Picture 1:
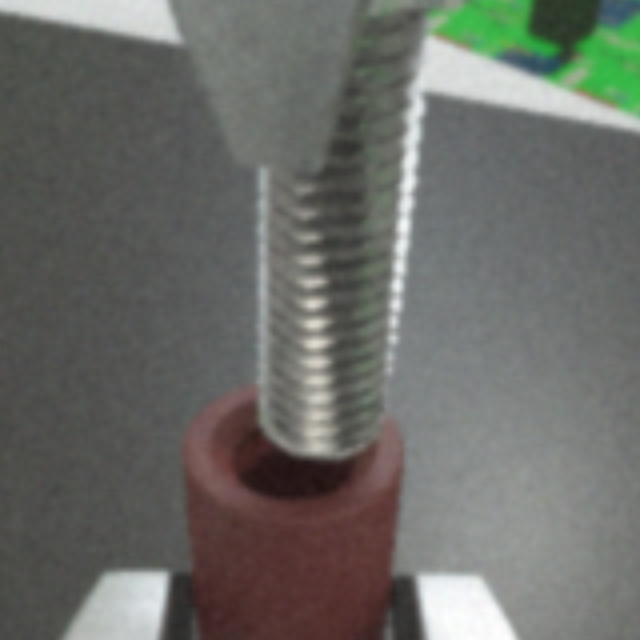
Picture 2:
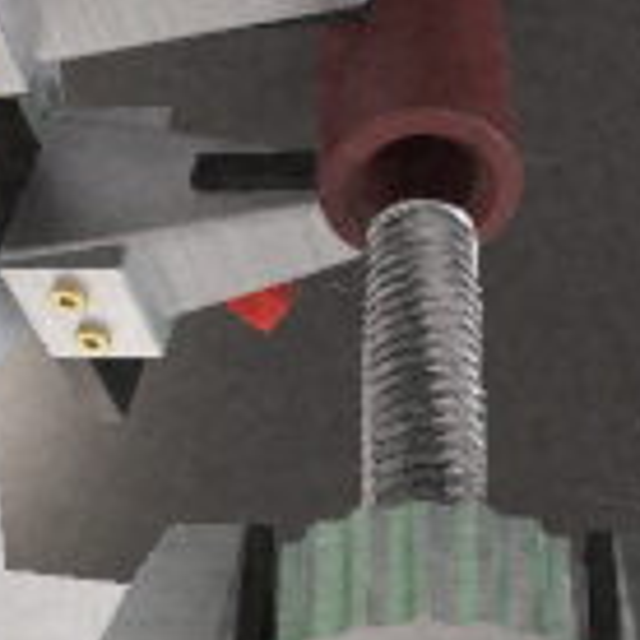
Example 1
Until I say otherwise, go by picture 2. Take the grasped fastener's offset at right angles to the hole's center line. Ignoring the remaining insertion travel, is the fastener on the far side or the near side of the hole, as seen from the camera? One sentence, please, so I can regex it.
It is on the far side.
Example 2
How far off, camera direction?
2.7 mm too far from the camera.
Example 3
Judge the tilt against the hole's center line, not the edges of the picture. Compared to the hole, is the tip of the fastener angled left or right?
Right.
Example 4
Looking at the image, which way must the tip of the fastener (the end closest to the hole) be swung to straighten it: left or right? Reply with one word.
left
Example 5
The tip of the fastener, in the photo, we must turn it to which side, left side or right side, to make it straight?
left
